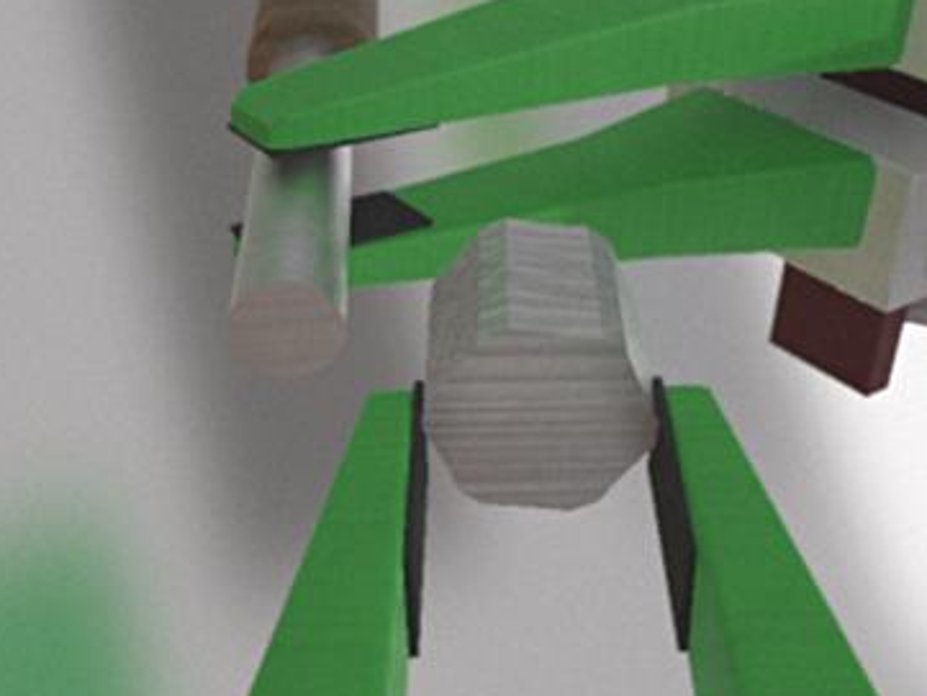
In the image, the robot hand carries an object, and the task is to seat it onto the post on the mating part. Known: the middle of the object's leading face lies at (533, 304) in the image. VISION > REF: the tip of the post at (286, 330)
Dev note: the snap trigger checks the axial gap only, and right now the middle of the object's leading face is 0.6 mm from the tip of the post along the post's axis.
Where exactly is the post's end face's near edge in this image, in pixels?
(282, 281)
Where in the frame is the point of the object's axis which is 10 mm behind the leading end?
(538, 386)
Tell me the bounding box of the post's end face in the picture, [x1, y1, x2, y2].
[227, 281, 345, 376]
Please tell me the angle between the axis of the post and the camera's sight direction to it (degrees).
36°
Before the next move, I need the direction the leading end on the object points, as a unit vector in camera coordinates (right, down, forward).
[-0.03, -0.52, 0.85]
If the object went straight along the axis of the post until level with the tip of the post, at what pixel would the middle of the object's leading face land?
(532, 299)
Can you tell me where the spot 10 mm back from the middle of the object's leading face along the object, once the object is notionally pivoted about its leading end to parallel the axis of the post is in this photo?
(548, 390)
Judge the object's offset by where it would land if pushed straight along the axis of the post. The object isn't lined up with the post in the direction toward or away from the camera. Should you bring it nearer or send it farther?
Farther
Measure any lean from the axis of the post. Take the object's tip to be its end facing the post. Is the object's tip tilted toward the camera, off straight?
No.
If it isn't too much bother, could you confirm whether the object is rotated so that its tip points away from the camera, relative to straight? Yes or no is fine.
Yes
